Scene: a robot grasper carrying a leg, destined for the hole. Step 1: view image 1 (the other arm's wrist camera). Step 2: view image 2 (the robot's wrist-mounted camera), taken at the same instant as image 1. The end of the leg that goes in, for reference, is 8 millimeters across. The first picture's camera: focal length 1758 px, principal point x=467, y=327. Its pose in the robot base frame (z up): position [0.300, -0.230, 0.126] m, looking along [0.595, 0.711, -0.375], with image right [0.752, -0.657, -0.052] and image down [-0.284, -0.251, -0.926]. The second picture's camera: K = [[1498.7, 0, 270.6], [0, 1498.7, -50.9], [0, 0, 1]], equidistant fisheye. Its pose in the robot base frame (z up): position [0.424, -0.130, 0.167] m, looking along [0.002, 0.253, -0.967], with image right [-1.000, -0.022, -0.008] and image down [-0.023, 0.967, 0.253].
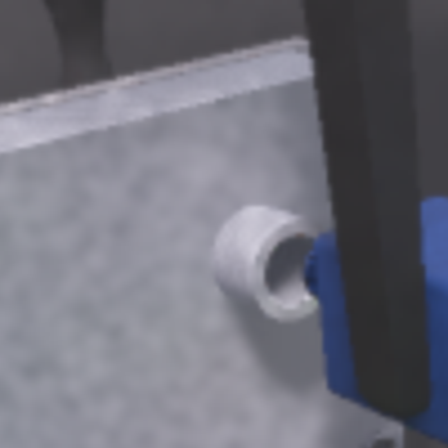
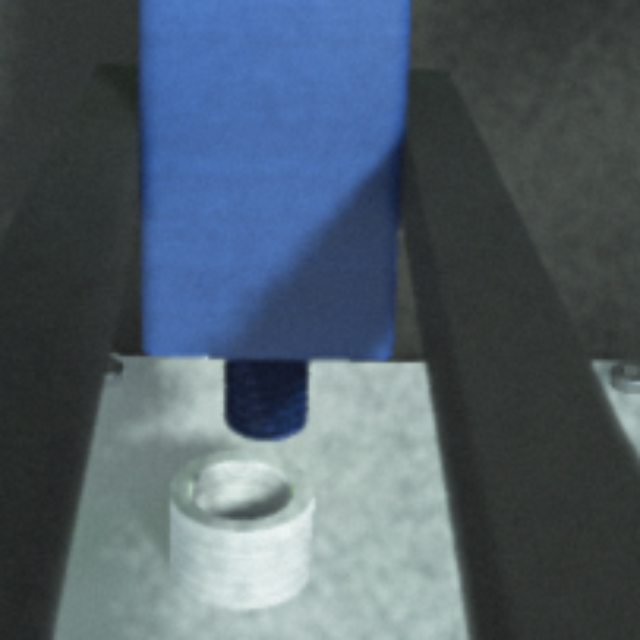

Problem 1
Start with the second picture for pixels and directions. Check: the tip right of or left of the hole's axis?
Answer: Right
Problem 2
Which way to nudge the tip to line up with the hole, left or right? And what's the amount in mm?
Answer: 2.1 mm left
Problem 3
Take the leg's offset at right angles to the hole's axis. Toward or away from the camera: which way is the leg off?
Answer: Toward the camera
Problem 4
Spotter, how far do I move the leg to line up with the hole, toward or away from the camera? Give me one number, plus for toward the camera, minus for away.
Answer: -3.0 mm
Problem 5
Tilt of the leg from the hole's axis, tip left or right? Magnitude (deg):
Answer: 0°
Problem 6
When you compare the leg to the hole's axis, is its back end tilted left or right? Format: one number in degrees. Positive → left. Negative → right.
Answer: 0
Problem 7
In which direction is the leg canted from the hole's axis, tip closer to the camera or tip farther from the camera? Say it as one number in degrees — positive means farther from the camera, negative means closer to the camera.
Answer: 0
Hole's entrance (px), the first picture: x=295, y=270
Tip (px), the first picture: x=325, y=271
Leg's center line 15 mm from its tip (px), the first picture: x=399, y=298
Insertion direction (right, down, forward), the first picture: [-0.66, -0.25, 0.71]
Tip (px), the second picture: x=265, y=420
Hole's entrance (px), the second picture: x=241, y=490
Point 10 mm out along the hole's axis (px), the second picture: x=243, y=404
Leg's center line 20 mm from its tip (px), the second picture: x=269, y=227
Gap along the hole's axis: 10.2 mm
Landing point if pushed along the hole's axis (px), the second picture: x=263, y=508
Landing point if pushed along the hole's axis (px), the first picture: x=280, y=253
